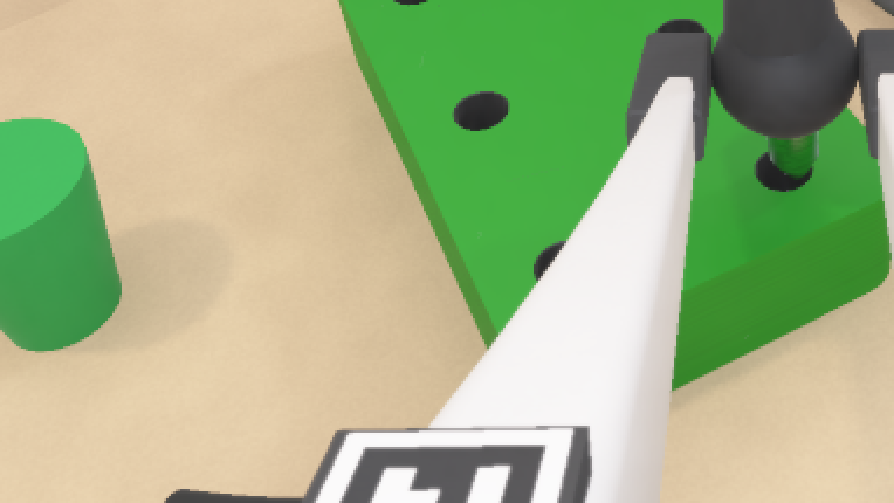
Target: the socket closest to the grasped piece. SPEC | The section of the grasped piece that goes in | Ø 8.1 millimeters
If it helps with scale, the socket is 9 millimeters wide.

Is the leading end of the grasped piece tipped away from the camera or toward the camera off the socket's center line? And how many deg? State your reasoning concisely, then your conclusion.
If it were straight, the grasped piece would be seen about 42° from end-on
It's seen about 42° from end-on
Its back end leans 42 - 42 = 0°
Answer: 0°
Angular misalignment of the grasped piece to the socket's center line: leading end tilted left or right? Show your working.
Leading end at (796, 171)
30 mm back along its center line: (781, 34)
If it were straight, that would be at (795, 33)
The difference has a component of 13.3 px left
At about 6.8 px/mm, that's 13.3 / 6.8 = 2.0 mm
Its back end leans asin(2.0 / 30) = 4° that way, so its leading end points right
Answer: Right
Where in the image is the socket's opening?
(783, 169)
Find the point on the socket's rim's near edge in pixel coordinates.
(783, 190)
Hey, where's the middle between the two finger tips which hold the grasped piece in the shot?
(785, 53)
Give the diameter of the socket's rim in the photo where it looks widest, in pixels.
55 px
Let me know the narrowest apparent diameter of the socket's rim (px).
41 px
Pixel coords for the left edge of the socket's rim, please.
(756, 169)
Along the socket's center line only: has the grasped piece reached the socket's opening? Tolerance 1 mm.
Yes
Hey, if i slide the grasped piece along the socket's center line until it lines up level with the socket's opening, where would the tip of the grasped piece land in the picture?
(796, 173)
